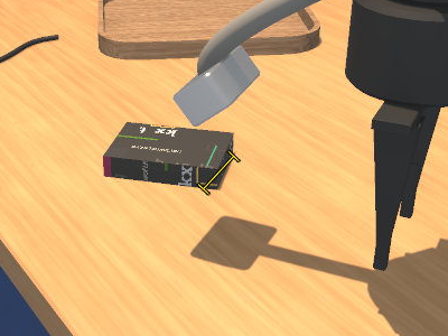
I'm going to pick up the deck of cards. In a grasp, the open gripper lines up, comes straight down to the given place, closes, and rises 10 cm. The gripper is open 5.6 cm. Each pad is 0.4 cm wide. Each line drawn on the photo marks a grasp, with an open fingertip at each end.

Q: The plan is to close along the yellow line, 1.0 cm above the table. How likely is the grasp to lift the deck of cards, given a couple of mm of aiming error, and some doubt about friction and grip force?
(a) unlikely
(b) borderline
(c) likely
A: a
